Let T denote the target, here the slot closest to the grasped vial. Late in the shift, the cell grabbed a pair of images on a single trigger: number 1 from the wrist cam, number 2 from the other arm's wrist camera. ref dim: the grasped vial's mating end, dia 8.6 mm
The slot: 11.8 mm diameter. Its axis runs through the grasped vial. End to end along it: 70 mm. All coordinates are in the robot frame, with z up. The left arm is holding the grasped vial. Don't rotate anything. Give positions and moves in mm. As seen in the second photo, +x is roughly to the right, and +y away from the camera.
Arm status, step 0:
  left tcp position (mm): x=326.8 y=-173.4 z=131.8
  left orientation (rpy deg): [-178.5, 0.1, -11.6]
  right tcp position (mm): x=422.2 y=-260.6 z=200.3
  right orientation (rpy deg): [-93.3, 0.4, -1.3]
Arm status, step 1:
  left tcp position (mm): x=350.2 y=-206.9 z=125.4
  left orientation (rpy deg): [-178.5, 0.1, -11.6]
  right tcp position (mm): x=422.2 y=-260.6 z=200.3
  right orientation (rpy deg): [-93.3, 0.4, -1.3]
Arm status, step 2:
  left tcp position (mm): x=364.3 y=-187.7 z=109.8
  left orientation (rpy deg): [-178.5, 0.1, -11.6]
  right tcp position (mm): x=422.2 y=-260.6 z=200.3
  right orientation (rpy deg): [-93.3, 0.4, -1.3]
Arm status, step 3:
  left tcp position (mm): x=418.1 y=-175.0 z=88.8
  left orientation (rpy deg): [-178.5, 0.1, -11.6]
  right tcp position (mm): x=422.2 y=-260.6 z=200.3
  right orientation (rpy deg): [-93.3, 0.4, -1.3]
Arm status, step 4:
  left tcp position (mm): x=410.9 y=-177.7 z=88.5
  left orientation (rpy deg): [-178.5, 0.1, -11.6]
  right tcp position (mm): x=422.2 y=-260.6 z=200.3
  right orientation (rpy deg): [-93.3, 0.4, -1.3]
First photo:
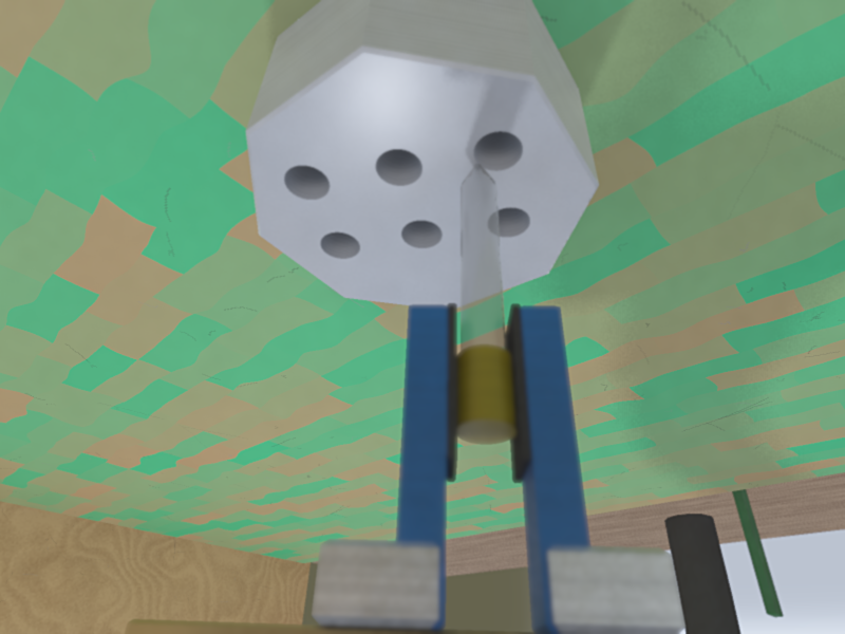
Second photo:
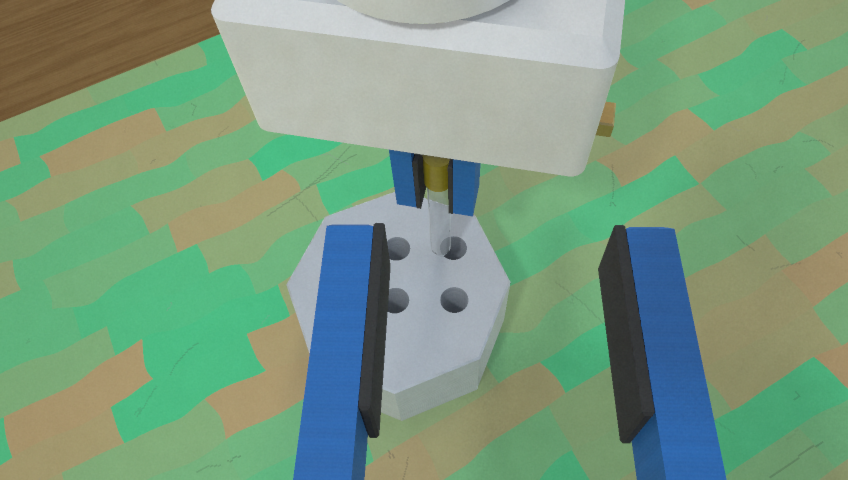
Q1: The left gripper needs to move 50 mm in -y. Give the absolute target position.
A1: x=410.9 y=-227.7 z=88.5
